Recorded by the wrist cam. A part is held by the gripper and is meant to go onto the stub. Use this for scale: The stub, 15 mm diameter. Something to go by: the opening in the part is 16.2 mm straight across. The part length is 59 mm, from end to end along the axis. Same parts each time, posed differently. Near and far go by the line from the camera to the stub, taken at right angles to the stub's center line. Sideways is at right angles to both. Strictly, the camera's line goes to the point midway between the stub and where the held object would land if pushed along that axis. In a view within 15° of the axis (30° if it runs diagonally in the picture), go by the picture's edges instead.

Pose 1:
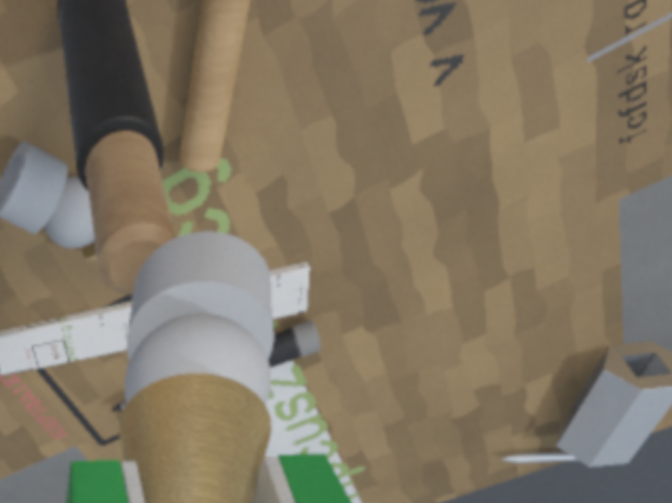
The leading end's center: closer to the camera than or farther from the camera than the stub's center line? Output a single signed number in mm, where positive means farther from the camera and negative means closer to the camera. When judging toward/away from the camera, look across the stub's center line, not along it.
3.8

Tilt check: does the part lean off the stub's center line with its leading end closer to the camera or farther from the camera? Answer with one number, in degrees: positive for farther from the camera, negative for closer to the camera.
5

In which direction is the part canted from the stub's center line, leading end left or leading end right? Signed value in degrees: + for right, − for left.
10
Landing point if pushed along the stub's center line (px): [194, 268]

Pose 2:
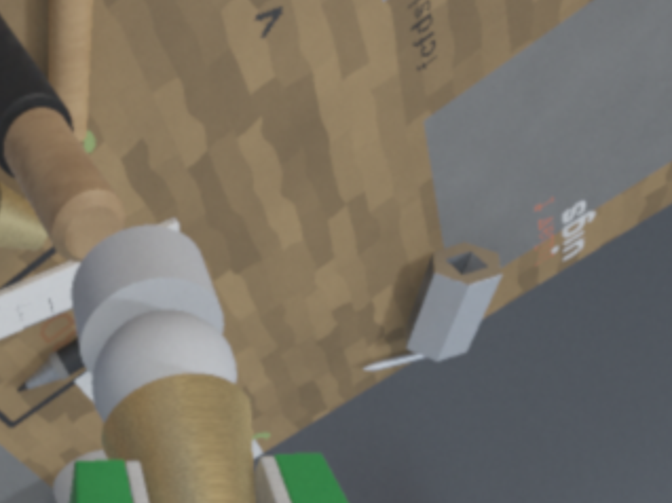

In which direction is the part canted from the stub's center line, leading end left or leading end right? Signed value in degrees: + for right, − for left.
10
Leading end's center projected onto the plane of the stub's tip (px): [101, 231]
